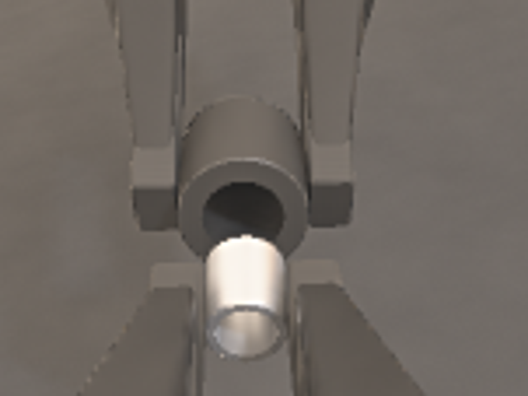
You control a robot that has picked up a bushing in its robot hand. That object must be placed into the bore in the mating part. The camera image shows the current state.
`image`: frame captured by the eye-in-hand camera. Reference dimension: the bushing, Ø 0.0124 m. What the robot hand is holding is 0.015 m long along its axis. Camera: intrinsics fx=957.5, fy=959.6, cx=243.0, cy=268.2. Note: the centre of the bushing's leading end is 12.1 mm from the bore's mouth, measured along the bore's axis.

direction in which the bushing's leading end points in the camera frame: [-0.01, -0.64, 0.77]
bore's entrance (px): (243, 218)
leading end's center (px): (245, 268)
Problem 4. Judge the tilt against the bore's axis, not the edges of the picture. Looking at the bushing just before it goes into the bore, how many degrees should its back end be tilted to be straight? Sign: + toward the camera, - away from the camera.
+6°
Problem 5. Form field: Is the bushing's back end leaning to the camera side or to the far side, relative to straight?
The back end leans 6° to the far side.
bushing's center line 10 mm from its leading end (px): (246, 310)
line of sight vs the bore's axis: 31°
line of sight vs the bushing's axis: 40°
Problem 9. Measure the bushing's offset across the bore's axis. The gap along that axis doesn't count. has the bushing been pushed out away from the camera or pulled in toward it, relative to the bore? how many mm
pushed out away from the camera, 2.0 mm
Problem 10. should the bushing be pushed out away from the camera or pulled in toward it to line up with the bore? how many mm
pulled in toward the camera, 2.0 mm
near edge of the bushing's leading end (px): (244, 237)
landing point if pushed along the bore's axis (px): (244, 228)
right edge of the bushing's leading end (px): (284, 267)
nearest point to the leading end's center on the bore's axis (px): (243, 257)
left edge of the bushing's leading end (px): (205, 268)
